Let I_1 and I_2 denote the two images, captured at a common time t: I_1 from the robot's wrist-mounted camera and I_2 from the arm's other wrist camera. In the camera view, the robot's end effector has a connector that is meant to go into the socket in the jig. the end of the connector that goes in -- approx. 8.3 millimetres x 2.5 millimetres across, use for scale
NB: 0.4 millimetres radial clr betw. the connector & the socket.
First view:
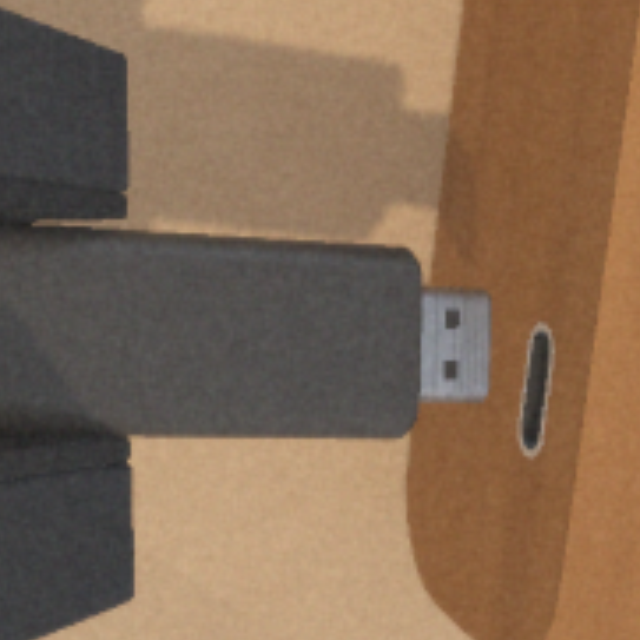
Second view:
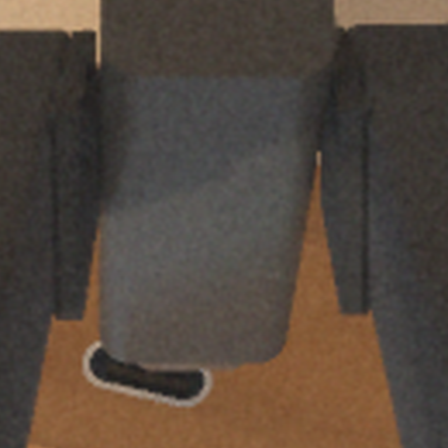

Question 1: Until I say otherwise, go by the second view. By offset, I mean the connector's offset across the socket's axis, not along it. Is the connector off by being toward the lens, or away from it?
Toward the lens, 1 mm.

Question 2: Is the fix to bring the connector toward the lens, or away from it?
Away from the lens, 1 mm.

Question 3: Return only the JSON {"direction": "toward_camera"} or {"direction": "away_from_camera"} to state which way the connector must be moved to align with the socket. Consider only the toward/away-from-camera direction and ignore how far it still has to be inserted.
{"direction": "away_from_camera"}

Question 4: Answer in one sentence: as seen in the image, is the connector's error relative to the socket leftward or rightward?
Its error is rightward.

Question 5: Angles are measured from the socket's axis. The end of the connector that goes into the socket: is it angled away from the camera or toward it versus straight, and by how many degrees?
Away from the camera, 5°

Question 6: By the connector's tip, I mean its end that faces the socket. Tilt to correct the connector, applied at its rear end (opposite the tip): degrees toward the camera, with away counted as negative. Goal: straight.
-5°

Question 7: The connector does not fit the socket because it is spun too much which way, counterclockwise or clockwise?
counterclockwise

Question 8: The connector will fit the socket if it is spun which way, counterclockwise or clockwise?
clockwise
